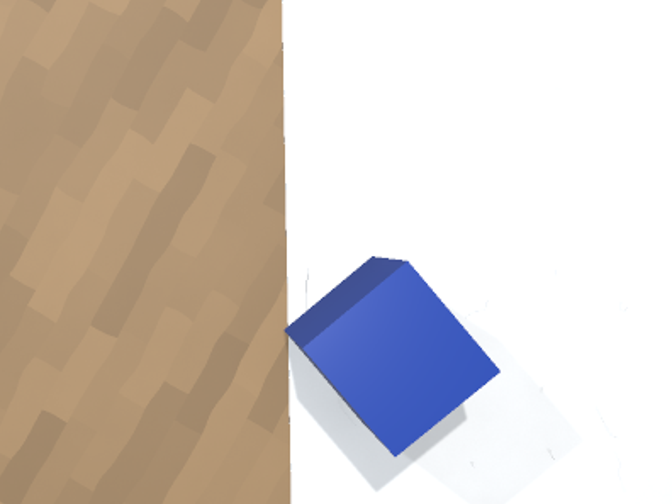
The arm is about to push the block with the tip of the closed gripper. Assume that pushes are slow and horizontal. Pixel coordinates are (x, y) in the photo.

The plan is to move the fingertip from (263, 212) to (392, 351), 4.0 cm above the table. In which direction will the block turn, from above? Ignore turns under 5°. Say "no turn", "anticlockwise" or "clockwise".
no turn
